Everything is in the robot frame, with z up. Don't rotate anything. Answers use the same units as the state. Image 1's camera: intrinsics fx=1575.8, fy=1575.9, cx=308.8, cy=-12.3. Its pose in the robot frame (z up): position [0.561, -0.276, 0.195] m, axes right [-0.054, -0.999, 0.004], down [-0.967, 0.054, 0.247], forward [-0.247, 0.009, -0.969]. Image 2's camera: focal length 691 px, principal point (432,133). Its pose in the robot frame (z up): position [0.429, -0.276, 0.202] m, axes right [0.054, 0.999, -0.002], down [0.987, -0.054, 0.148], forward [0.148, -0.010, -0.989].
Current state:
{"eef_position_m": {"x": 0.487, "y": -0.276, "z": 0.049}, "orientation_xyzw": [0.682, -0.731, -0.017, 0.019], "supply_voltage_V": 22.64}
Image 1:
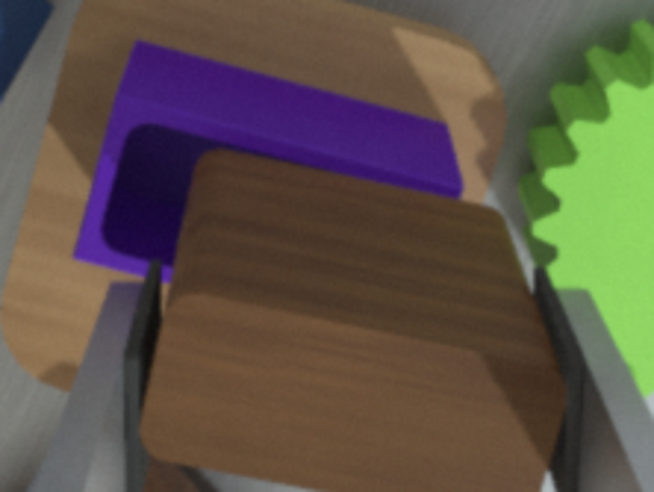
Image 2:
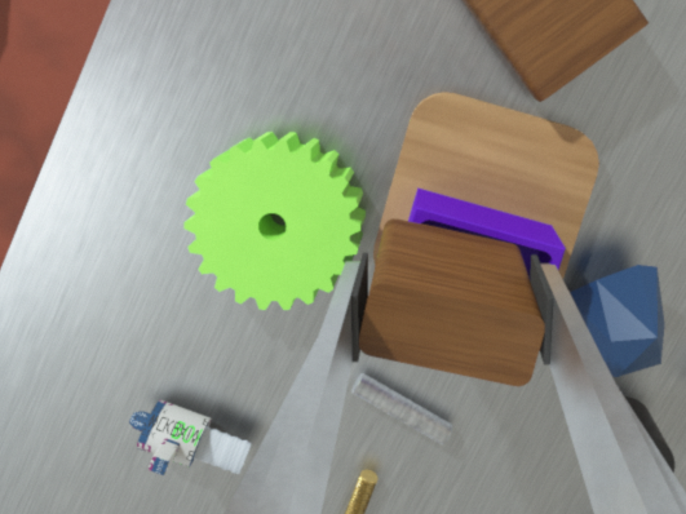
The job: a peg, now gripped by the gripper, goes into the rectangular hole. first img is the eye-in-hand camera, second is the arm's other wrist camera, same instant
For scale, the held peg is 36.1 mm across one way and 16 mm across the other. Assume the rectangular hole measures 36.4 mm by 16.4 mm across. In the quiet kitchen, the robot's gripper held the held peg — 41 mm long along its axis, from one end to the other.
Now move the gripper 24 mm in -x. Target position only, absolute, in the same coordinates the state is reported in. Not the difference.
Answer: {"x": 0.463, "y": -0.276, "z": 0.049}
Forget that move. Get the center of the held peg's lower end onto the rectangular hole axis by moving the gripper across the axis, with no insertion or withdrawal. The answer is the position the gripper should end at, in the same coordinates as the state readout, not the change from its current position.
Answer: {"x": 0.489, "y": -0.268, "z": 0.049}
